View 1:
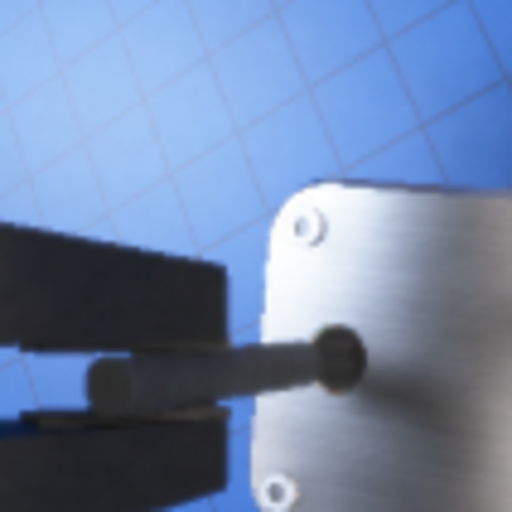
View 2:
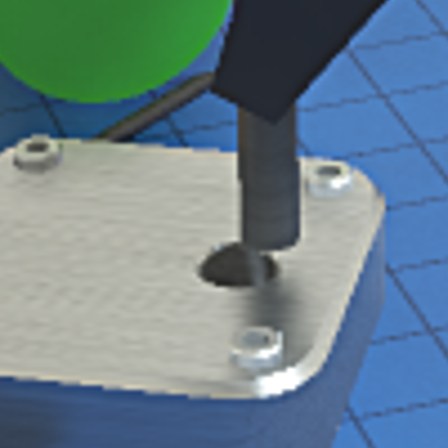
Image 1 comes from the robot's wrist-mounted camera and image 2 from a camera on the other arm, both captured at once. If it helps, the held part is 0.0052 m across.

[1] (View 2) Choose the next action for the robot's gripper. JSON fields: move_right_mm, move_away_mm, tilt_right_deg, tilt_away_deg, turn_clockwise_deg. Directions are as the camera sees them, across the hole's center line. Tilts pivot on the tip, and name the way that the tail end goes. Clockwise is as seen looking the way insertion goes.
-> {"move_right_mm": -2.8, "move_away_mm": -0.1, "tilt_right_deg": 0, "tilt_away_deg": -1, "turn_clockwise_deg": 0}
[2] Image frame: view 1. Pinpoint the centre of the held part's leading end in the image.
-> [299, 363]
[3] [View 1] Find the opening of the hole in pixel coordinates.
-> [335, 359]
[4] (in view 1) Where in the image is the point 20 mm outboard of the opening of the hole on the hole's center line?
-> [229, 367]
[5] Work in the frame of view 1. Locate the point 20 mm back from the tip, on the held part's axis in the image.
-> [186, 377]
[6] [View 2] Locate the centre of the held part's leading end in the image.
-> [269, 237]
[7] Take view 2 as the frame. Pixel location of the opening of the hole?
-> [238, 265]
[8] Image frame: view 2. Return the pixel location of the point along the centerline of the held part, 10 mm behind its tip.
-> [267, 132]
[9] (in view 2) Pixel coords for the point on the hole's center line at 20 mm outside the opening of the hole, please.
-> [230, 54]
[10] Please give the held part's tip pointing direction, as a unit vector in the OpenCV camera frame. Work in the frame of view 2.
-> [0.05, 0.81, 0.59]
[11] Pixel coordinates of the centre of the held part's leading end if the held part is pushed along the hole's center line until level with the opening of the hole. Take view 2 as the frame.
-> [270, 263]
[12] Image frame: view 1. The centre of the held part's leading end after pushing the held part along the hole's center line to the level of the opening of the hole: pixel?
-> [312, 362]
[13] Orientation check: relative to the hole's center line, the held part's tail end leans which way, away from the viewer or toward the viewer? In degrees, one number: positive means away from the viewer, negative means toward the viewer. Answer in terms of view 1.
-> 0.4
